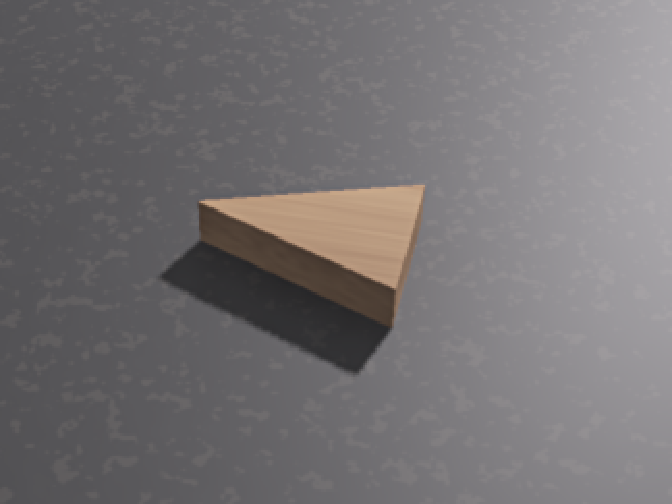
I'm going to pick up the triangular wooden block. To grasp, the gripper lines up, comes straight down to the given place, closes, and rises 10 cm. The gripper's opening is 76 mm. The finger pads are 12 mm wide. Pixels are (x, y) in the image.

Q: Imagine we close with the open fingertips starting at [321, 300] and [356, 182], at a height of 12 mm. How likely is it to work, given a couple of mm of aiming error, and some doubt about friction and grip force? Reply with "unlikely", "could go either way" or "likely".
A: likely
